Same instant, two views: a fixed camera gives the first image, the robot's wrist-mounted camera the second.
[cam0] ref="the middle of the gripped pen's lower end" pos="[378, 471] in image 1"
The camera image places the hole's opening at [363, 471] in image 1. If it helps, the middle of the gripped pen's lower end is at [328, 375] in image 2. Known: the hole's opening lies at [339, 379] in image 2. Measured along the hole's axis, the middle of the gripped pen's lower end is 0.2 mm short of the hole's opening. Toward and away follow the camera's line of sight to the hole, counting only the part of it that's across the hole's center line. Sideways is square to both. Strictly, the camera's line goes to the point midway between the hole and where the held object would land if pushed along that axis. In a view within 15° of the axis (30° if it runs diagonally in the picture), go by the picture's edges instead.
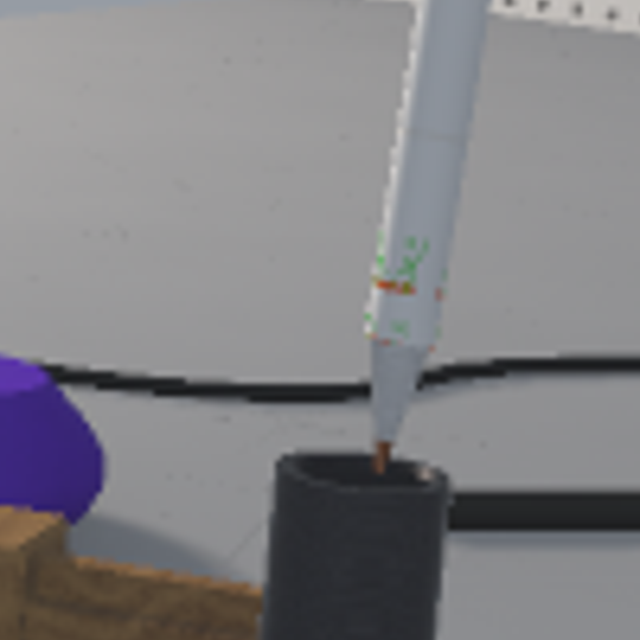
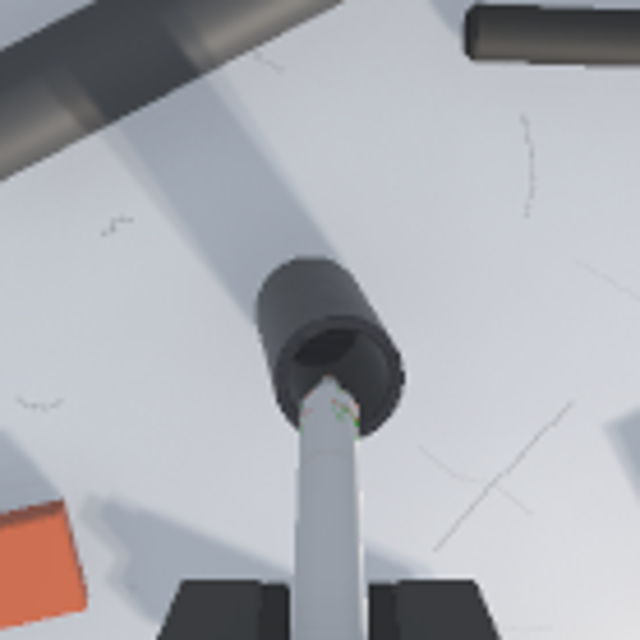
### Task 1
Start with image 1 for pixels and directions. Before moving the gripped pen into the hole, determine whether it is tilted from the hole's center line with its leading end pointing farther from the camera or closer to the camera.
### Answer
closer
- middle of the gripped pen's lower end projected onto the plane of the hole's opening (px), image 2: [328, 375]
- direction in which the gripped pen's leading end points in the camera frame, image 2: [0.00, -0.34, 0.94]

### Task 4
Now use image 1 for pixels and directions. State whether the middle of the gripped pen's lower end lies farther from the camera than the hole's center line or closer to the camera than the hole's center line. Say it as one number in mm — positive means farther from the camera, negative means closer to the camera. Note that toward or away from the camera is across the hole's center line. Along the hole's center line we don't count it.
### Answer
-0.2
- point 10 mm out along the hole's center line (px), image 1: [372, 375]
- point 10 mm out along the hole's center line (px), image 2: [346, 398]
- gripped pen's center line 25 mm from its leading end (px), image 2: [328, 447]

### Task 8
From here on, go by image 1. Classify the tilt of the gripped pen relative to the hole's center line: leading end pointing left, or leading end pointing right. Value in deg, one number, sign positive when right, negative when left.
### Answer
-4

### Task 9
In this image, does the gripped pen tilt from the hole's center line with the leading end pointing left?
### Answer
yes
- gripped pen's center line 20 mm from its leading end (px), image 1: [410, 278]
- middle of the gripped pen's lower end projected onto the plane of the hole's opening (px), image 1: [378, 473]
